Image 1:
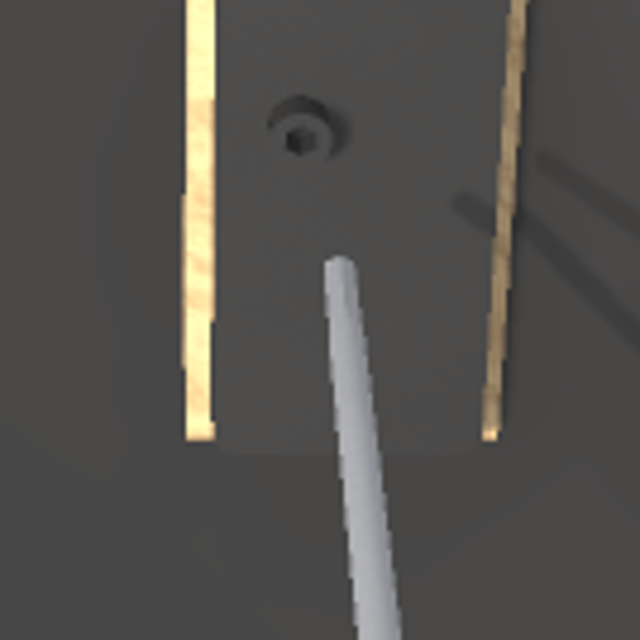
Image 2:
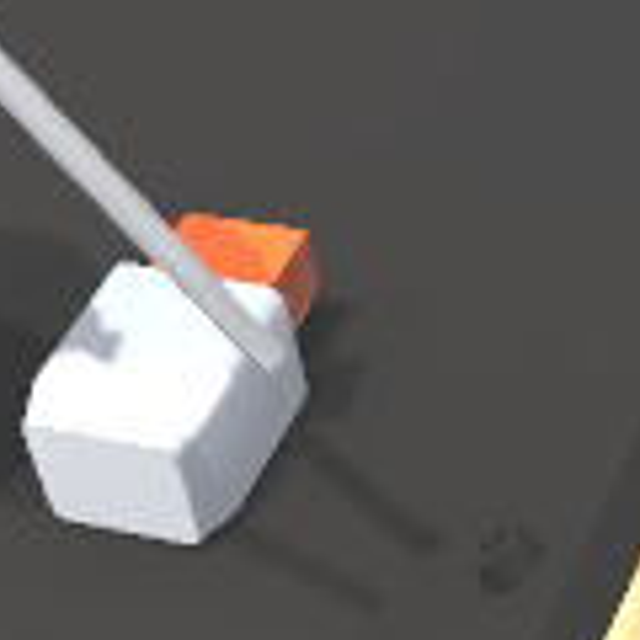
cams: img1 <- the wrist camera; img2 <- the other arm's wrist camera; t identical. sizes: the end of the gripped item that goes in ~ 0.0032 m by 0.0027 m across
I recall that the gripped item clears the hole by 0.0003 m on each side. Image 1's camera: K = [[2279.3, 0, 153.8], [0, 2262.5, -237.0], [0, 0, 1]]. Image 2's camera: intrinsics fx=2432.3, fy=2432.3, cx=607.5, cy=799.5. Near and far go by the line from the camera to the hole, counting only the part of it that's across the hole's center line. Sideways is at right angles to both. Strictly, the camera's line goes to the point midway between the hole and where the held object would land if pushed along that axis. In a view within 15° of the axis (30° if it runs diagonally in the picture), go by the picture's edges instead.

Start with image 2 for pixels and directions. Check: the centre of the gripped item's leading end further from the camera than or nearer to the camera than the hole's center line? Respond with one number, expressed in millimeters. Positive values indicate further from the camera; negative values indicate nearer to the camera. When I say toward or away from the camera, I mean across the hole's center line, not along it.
-0.1
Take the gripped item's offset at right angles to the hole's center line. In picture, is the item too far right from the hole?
No
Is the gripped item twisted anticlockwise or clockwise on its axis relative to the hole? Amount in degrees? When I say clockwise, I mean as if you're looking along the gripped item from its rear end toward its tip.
Can't tell exactly from this view: probably between 18.0° clockwise and 22.0° anticlockwise. I'd look again from closer, or from another side.
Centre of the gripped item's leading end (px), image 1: (338, 268)
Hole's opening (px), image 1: (301, 140)
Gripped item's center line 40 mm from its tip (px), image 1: (371, 561)
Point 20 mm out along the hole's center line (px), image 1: (312, 246)
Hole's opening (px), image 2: (493, 542)
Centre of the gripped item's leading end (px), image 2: (275, 363)
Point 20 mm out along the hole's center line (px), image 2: (353, 395)
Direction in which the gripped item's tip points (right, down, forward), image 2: [0.62, 0.63, 0.48]
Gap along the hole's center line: 27.2 mm
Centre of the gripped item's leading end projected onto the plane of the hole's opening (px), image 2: (470, 564)
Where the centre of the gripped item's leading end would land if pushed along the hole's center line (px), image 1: (320, 122)
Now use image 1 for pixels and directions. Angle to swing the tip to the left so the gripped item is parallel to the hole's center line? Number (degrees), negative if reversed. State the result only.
0.4
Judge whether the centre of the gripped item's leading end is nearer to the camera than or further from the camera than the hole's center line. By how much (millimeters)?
Nearer, 2.0 mm
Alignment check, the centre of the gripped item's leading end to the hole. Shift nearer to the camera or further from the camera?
Further
